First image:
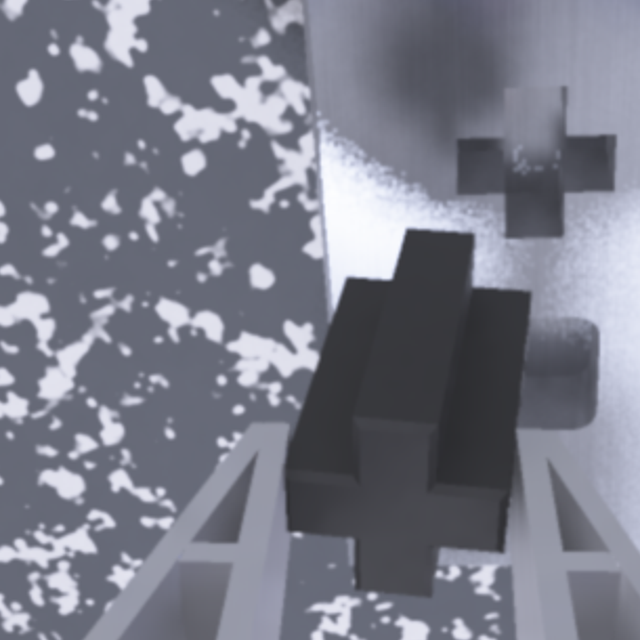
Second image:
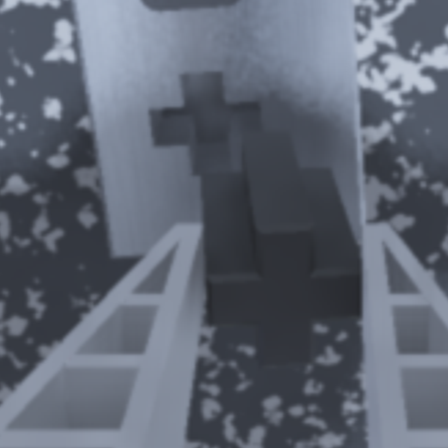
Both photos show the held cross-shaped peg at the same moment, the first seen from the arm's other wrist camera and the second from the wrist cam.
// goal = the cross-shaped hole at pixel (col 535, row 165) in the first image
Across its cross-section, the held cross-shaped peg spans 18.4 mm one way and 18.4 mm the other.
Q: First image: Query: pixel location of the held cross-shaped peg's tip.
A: (438, 309)
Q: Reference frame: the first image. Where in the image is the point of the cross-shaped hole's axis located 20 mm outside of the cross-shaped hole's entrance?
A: (541, 238)
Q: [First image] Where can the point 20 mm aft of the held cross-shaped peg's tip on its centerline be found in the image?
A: (412, 425)
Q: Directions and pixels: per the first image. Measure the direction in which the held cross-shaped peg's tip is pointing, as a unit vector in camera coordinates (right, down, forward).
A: [0.13, -0.61, 0.78]
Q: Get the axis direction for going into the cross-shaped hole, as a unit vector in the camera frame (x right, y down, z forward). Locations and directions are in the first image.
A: [0.05, -0.57, 0.82]
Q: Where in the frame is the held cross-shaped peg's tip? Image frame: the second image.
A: (265, 190)
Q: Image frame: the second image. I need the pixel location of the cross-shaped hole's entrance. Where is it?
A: (206, 124)
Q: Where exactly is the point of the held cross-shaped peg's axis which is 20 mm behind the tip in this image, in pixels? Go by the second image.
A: (277, 251)
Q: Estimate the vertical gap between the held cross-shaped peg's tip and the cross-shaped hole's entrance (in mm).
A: 31.5
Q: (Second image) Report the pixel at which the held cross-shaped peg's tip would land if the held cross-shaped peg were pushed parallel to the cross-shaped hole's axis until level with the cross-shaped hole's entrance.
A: (267, 108)
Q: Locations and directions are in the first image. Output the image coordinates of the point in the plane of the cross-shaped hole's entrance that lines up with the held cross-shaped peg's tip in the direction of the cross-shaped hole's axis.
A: (445, 183)
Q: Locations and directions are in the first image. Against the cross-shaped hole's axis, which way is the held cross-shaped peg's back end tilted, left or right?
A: left
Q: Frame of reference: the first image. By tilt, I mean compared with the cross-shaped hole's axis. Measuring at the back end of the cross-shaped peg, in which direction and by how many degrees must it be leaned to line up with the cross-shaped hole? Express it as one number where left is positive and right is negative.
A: -5.0°
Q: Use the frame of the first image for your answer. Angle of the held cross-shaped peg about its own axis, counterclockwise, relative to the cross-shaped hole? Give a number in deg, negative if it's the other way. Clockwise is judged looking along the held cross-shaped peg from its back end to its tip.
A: -3.7
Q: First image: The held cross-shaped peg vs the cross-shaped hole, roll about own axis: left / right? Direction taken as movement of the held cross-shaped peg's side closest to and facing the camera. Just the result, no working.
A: right
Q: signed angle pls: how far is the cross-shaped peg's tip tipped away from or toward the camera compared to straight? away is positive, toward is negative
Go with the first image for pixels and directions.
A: -2.8°
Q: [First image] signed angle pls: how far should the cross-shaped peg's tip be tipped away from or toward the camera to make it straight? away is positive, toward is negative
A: +2.8°
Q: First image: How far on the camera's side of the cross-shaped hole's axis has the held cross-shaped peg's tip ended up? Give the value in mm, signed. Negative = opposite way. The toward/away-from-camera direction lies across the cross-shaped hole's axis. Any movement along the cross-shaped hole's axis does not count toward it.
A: -2.1
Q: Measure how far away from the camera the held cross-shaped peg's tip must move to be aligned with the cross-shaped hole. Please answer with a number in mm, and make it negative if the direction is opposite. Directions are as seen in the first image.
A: -2.1
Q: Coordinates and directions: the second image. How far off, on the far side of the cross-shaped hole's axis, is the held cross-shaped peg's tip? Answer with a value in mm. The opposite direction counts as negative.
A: -3.9
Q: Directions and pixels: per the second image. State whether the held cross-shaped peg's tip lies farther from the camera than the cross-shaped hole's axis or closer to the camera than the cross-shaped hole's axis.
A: closer
